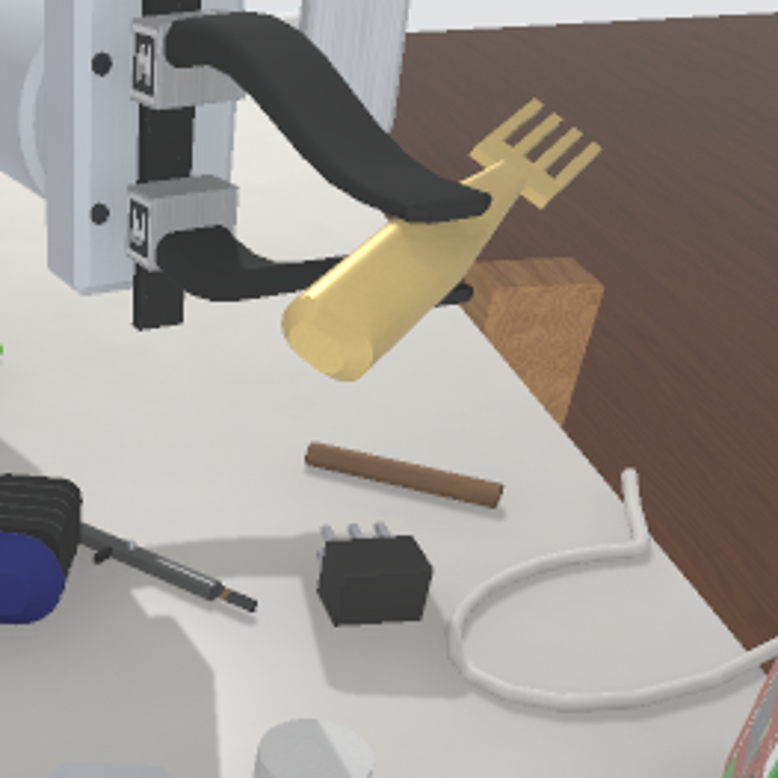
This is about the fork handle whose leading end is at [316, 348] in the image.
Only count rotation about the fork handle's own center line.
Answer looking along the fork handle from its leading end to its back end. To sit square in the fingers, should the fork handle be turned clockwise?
No

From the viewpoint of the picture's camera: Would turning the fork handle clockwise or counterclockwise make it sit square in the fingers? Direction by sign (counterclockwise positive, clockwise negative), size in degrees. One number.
29

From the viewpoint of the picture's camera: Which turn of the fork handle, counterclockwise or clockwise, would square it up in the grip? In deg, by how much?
29° counterclockwise

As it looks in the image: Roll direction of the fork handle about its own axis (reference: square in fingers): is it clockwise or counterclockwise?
Clockwise
